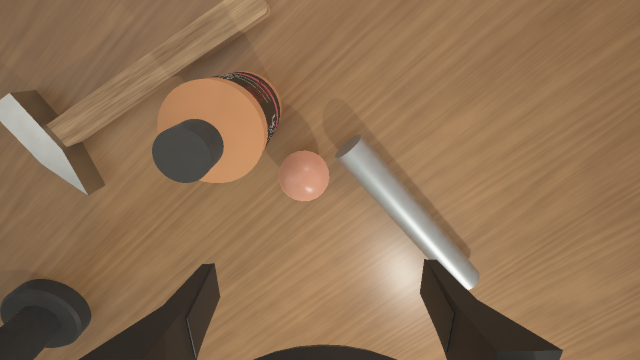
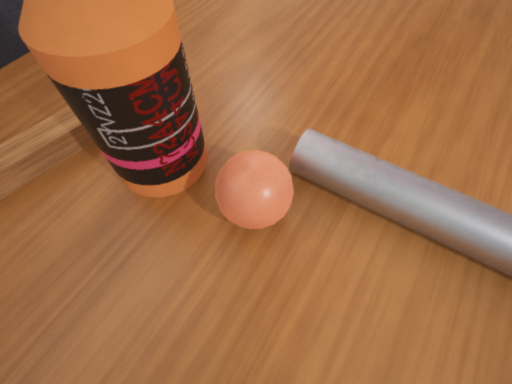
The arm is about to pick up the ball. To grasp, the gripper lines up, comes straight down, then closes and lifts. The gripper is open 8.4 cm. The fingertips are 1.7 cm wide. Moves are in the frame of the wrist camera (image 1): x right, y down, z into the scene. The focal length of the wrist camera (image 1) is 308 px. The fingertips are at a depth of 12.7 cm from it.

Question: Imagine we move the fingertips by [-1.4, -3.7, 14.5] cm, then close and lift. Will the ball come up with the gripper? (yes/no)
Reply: no
